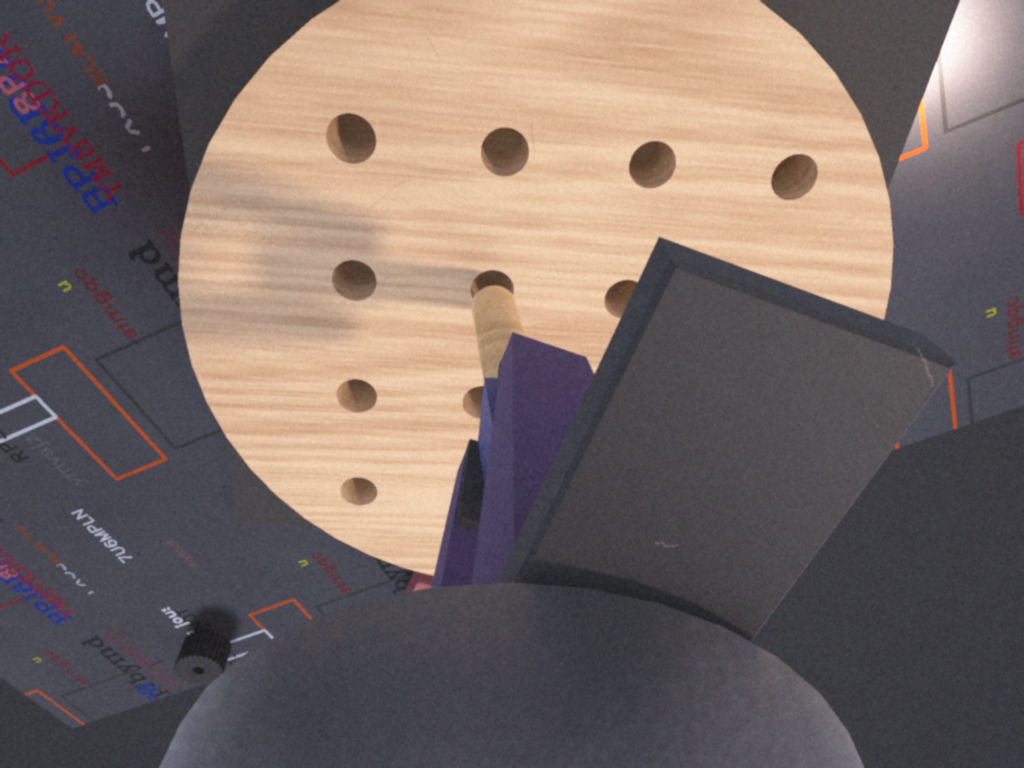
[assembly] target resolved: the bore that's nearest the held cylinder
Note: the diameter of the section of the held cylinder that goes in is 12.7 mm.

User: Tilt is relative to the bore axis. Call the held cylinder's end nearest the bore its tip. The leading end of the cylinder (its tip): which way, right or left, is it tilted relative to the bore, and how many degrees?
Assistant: Left, 4.1°

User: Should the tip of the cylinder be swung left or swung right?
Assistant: It should be swung right.

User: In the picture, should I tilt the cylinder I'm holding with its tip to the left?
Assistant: No
